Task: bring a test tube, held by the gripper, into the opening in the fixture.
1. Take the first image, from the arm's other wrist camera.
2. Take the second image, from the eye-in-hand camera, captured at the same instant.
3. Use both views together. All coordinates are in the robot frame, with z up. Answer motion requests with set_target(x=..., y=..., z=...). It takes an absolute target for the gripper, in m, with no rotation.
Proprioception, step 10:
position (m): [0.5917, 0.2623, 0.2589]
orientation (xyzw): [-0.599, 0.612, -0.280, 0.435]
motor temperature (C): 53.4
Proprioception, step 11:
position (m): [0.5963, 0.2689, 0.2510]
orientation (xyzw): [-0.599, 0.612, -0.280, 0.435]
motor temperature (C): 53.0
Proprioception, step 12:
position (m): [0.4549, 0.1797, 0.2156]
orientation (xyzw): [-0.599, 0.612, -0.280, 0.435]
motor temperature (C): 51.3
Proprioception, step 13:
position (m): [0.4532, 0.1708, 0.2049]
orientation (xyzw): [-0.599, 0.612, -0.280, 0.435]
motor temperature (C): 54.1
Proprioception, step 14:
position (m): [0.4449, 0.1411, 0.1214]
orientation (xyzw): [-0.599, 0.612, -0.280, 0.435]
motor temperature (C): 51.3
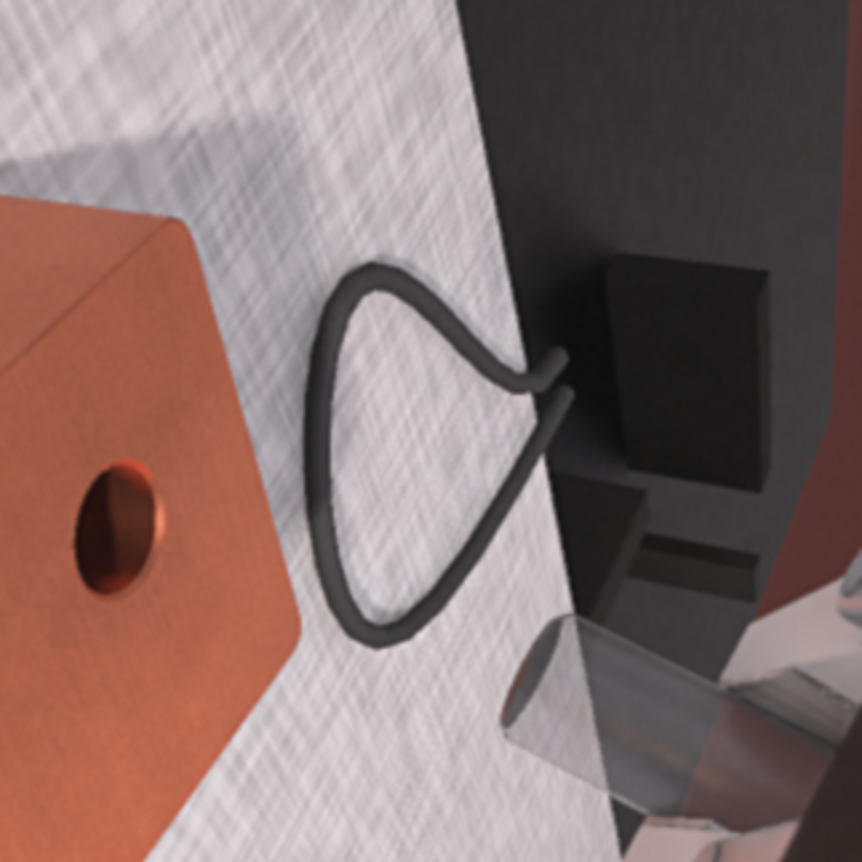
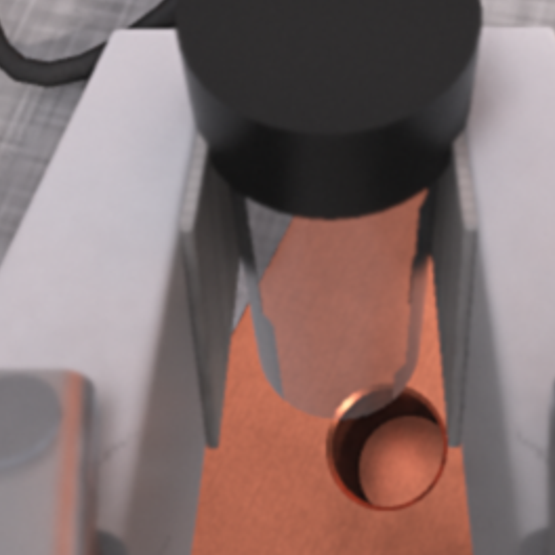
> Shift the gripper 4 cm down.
set_target(x=0.4449, y=0.1411, z=0.0814)

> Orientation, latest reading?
[-0.599, 0.612, -0.280, 0.435]

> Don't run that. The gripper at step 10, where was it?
[0.5917, 0.2623, 0.2589]
